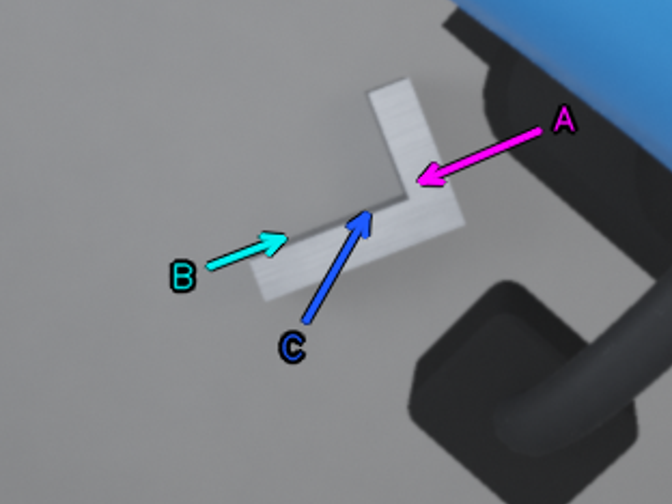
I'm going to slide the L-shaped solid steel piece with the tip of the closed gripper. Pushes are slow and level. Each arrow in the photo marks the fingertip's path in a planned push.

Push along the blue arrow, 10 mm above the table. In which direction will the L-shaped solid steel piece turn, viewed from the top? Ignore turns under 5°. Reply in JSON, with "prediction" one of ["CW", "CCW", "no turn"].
{"prediction": "CW"}
